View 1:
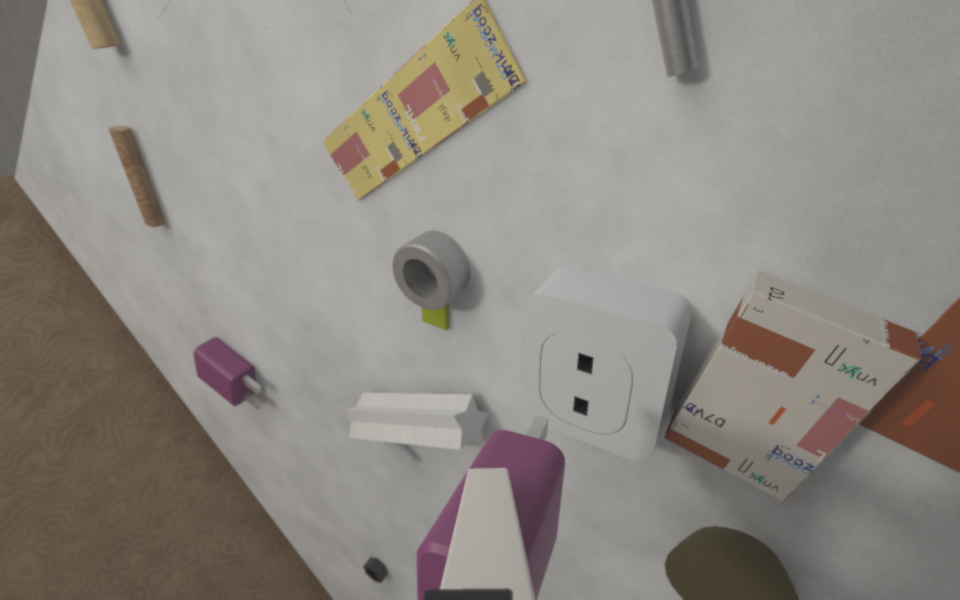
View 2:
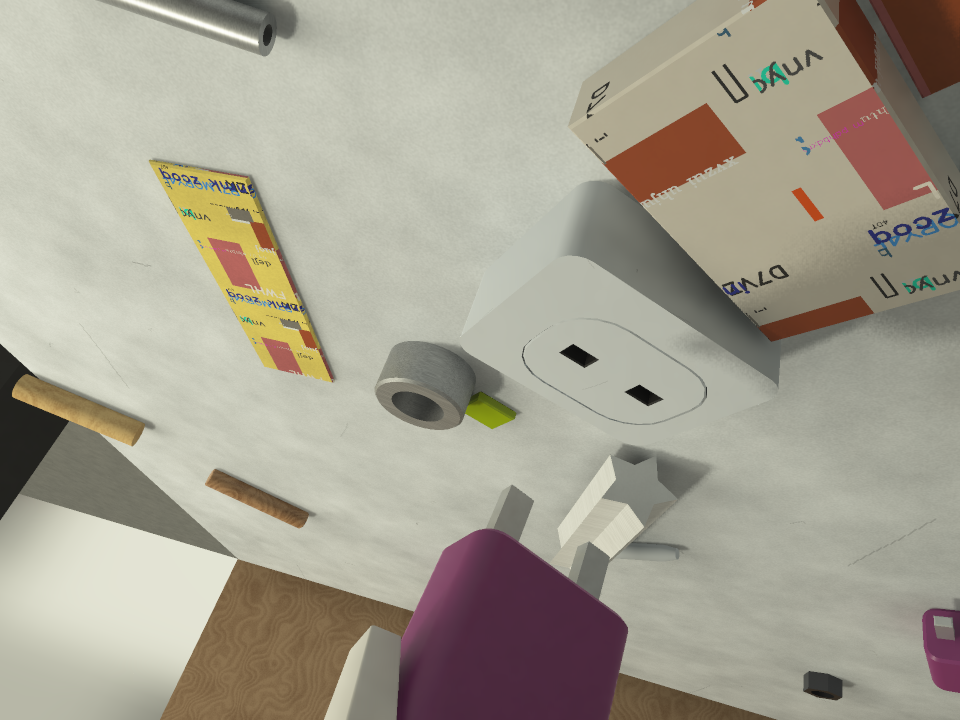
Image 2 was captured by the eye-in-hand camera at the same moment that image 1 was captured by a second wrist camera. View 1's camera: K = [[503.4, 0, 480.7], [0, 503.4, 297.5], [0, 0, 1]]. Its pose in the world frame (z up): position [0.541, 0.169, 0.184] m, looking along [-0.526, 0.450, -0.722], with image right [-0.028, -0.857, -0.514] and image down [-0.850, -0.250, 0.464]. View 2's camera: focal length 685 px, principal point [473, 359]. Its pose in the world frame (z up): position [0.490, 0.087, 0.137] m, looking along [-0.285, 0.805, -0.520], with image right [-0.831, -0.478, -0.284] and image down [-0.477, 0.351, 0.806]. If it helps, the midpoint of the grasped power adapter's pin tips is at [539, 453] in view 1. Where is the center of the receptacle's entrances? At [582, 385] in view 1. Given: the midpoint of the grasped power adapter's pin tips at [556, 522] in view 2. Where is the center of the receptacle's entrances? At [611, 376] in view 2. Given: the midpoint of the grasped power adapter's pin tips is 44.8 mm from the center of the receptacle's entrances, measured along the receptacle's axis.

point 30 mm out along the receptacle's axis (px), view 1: [551, 436]
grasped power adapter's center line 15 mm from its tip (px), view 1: [525, 483]
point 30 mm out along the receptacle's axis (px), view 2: [589, 478]
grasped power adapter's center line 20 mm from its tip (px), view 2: [529, 601]
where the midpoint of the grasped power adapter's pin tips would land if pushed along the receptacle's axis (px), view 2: [595, 360]
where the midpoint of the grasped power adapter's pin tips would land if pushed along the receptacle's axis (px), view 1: [589, 373]
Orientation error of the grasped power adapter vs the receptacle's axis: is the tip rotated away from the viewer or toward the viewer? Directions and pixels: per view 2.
away
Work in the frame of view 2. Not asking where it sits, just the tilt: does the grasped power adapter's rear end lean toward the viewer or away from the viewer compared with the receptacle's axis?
toward
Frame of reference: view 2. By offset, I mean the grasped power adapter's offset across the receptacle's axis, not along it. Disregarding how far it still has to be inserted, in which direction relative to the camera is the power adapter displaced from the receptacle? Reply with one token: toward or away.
toward
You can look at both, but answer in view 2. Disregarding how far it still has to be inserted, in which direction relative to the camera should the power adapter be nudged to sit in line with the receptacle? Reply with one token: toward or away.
away
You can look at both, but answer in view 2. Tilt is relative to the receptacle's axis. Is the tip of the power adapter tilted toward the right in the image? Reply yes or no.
yes
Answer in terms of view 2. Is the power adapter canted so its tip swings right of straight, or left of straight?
Right
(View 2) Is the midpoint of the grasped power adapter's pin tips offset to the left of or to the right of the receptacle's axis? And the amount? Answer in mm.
5.0 mm left
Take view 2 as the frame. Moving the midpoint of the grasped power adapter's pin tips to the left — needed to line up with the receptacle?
no
